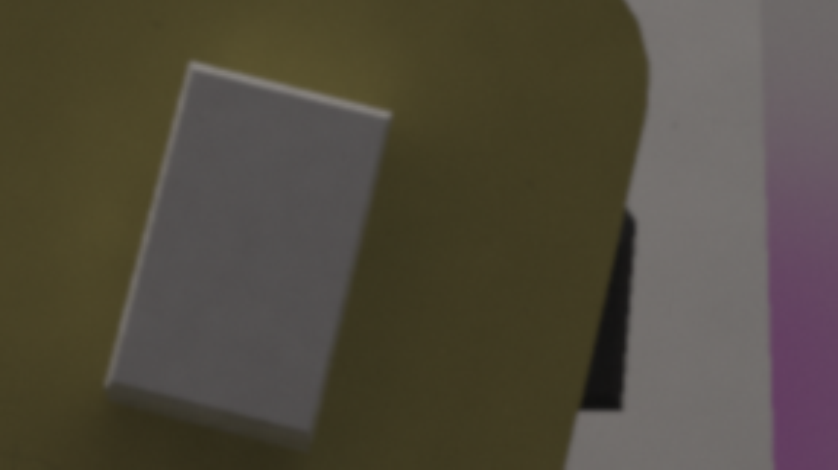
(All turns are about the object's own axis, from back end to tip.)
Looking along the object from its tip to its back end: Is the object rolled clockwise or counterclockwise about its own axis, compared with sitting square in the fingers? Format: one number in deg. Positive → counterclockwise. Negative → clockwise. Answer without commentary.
-15
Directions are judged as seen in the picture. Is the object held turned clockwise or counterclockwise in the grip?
Clockwise
